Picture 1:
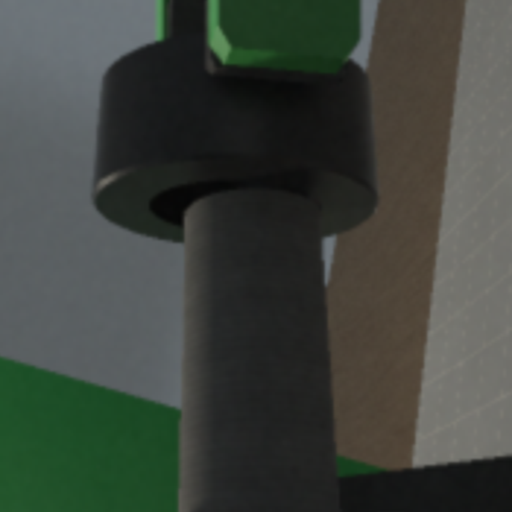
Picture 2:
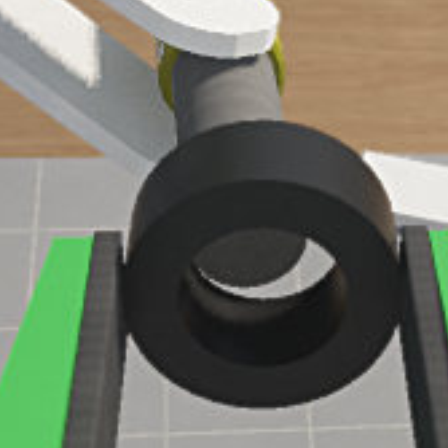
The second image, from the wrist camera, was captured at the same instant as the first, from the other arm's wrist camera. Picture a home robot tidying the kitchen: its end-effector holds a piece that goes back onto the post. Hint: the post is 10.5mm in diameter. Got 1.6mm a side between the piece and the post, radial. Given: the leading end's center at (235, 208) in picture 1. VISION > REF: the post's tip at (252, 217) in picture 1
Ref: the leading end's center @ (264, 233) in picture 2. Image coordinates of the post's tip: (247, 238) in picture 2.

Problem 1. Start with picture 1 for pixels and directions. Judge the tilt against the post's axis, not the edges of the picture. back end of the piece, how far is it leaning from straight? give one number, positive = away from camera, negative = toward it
-6°

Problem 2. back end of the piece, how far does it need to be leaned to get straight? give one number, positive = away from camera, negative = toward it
+6°

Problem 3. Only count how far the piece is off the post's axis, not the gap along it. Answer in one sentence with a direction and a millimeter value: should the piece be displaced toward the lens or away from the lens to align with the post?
It should be displaced 1.1 mm toward the lens.

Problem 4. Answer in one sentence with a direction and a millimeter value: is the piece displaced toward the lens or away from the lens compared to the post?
It is displaced 1.1 mm away from the lens.

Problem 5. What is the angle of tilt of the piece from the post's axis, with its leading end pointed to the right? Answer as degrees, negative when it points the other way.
-1

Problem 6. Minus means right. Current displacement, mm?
1.4 mm

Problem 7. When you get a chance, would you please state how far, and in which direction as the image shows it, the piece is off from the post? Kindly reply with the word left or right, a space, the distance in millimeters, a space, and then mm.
left 1.4 mm

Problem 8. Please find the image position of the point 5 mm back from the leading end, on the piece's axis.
(235, 148)

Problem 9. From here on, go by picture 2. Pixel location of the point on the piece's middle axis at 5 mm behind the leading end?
(263, 266)

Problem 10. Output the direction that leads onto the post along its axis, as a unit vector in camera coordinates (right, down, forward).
[-0.18, -0.53, 0.83]

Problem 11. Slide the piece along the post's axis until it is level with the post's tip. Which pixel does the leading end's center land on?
(262, 226)

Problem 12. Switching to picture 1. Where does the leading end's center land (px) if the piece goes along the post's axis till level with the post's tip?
(235, 223)
